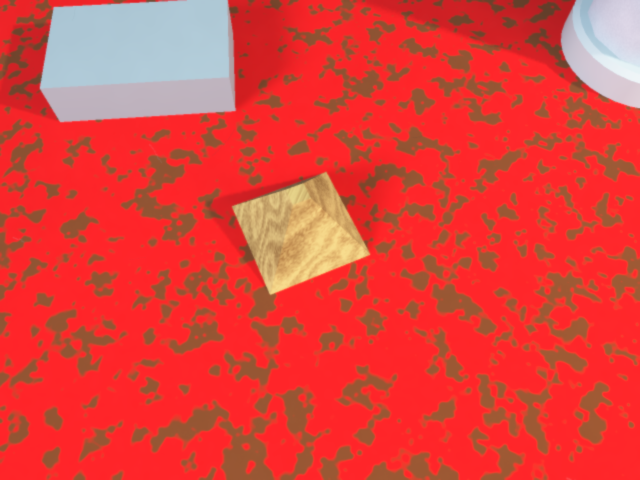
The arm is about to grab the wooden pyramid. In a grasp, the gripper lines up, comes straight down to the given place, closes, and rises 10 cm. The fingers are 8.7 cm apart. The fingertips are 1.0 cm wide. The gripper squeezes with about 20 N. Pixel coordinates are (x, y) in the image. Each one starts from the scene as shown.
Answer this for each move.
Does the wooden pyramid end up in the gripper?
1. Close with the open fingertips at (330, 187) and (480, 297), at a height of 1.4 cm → No
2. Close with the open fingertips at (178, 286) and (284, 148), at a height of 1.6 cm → No
